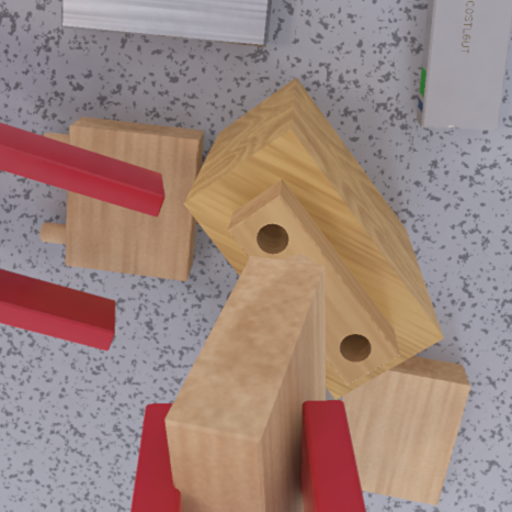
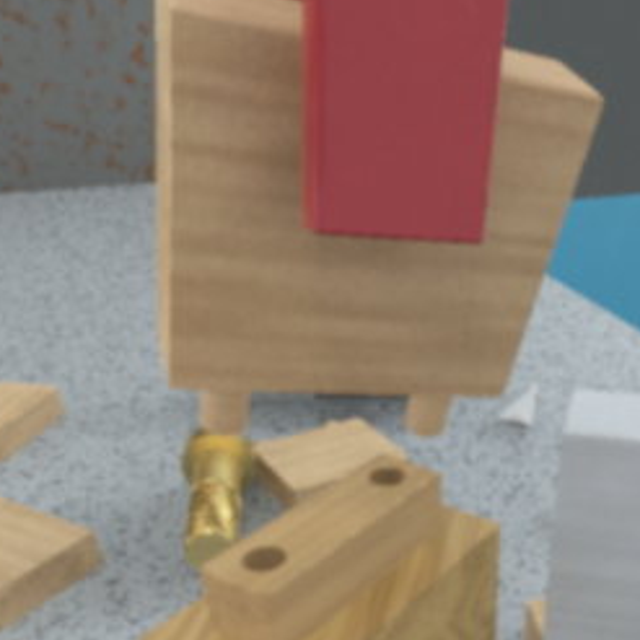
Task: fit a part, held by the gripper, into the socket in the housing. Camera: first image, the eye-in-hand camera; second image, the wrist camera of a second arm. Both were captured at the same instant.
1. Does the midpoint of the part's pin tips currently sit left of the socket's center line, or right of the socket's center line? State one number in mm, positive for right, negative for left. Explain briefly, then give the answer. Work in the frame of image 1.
Leading end at [303, 333], socket at [314, 294]
Gap along the axis ≈ 15.7 mm
Pushed straight in, it lands at [303, 297]
Its miss has a component of 10.7 px left
Scale that way ≈ 4.93 px/mm
Offset = 10.7 / 4.93 = 2.2 mm
Answer: -2.2

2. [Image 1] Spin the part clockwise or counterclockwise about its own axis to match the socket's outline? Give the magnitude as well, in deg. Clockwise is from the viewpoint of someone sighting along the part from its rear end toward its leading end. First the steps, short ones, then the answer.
Across its leading end, its midline runs from [287, 331] to [319, 335]
Matched to the socket, that would run from [290, 338] to [316, 328]
So it's rolled about 35° clockwise
Answer: Counterclockwise, 35°

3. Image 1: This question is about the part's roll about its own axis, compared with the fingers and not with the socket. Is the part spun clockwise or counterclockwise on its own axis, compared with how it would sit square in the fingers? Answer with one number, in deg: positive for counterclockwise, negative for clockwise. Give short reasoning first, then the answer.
Across its leading end, its midline runs from [287, 331] to [319, 335]
Square in the fingers, that would run from [287, 330] to [319, 336]
So it's rolled about 2° counterclockwise
Answer: 2

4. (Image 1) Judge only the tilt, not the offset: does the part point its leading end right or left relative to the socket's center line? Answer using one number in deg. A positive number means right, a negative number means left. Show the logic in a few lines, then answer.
Leading end at [303, 333]
30 mm back along its center line: [259, 454]
If it were straight, that would be at [301, 429]
The difference has a component of 42.8 px left
At about 6.68 px/mm, that's 42.8 / 6.68 = 6.4 mm
Its rear end leans asin(6.4 / 30) = 12° that way, so its leading end points right
Answer: 12

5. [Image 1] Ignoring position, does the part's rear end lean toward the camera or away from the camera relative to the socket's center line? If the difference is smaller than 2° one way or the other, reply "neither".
Away

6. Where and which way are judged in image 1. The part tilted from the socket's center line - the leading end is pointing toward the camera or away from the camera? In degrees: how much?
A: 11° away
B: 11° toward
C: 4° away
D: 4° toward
B
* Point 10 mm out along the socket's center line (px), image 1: [315, 316]
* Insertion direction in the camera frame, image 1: [0.12, -0.29, 0.95]
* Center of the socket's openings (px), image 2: [330, 514]
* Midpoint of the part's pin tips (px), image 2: [328, 427]
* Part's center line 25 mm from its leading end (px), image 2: [358, 256]
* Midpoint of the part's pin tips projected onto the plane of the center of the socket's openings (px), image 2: [338, 520]
